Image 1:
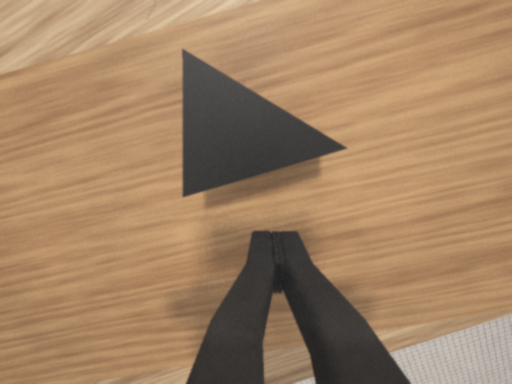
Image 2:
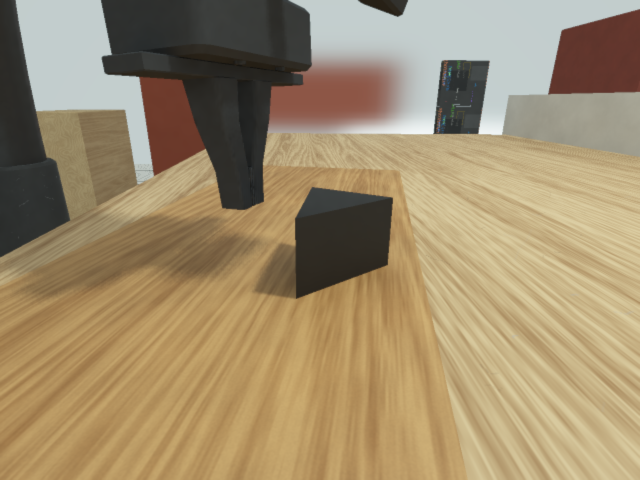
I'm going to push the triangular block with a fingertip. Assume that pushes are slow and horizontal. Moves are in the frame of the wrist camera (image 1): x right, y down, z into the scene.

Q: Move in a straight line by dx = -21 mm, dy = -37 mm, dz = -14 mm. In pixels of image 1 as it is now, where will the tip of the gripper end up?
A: (222, 153)

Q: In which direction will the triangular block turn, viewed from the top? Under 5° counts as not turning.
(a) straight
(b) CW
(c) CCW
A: b
